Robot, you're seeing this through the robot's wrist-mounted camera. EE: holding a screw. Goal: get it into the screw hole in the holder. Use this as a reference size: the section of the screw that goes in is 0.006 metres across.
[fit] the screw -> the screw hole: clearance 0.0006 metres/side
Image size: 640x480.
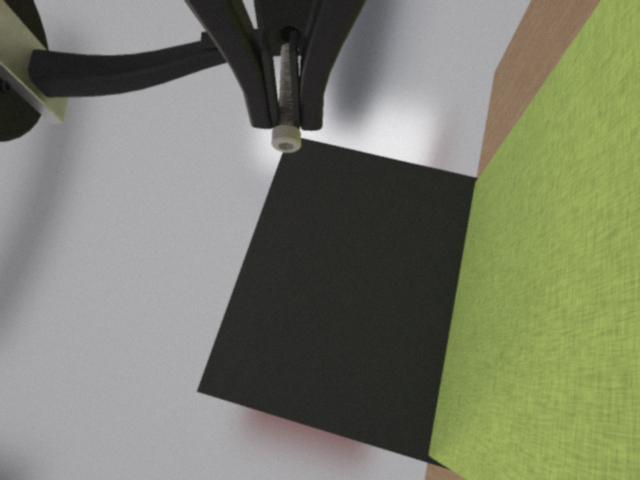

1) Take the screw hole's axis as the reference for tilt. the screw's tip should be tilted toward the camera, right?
no
